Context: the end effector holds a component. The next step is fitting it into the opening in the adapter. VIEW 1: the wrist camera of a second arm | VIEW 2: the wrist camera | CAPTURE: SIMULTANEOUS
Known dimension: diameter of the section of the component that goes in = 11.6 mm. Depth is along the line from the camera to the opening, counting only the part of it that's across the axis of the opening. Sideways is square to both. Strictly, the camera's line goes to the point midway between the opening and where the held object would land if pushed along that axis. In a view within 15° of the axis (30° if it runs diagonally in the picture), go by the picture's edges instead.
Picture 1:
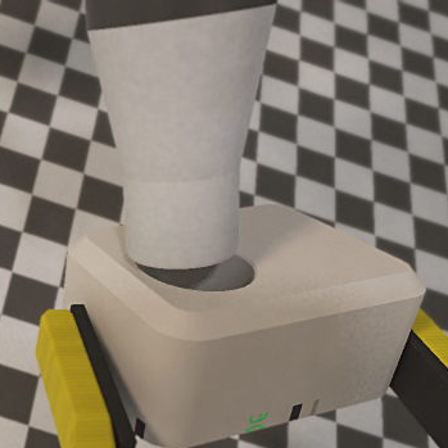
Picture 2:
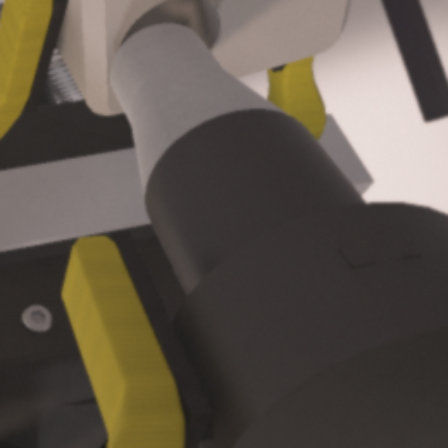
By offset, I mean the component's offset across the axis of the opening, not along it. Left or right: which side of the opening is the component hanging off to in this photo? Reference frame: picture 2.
left

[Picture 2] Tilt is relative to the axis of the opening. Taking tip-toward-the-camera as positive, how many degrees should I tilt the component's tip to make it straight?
11 degrees

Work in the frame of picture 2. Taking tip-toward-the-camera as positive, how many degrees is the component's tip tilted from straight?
-11 degrees

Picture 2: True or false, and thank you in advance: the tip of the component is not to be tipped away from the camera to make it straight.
True
